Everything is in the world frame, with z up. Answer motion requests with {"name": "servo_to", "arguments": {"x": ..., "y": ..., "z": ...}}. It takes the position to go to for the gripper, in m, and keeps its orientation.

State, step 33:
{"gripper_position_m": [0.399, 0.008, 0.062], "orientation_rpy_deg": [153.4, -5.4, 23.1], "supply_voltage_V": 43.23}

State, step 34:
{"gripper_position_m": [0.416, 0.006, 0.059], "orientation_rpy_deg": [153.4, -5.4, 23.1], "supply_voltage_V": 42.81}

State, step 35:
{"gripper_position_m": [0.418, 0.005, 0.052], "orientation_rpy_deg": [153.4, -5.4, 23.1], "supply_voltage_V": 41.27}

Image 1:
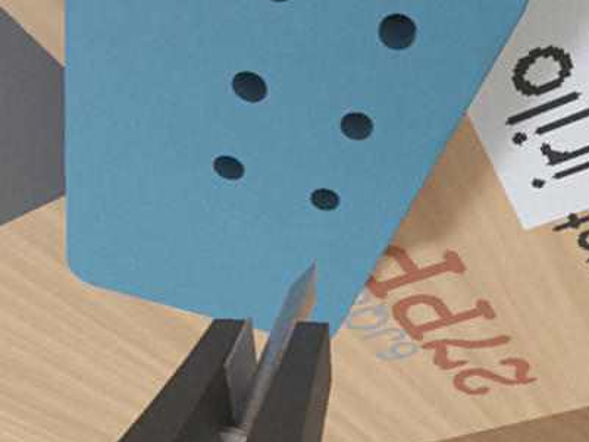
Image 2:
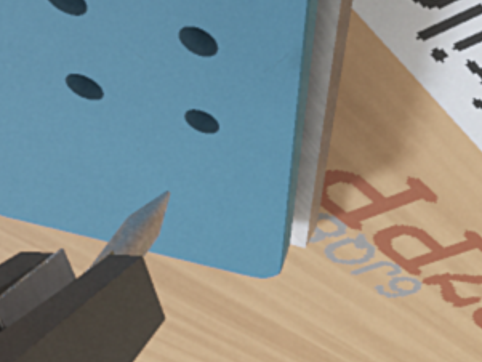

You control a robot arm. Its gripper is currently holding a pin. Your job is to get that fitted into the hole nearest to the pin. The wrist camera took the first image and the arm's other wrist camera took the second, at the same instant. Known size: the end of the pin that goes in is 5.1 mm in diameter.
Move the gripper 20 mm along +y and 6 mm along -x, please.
{"name": "servo_to", "arguments": {"x": 0.412, "y": 0.025, "z": 0.052}}
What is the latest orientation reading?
[153.4, -5.4, 23.1]
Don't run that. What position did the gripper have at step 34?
[0.416, 0.006, 0.059]
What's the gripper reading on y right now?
0.005 m
